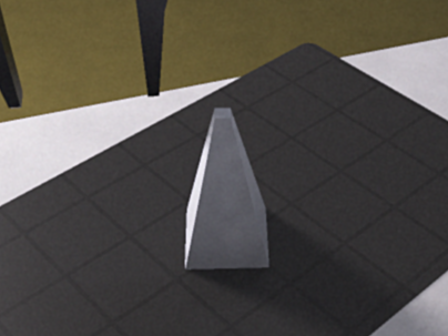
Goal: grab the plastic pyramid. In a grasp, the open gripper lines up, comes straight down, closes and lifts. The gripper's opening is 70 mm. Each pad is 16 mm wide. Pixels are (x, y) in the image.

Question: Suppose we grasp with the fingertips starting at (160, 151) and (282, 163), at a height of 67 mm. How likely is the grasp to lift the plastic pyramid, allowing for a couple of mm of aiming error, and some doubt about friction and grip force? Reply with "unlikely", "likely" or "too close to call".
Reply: likely
